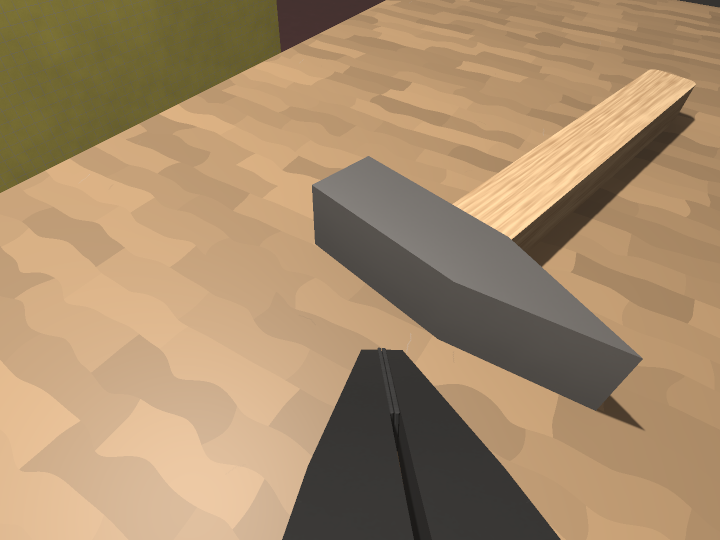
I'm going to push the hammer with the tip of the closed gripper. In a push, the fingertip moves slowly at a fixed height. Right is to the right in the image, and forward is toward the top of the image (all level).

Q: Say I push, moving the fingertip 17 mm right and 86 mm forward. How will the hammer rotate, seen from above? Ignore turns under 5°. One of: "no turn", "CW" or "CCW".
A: CW

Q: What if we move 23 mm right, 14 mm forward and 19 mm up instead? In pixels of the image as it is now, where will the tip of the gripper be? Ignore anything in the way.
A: (466, 281)

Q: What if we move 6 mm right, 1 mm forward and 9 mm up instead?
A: (404, 340)
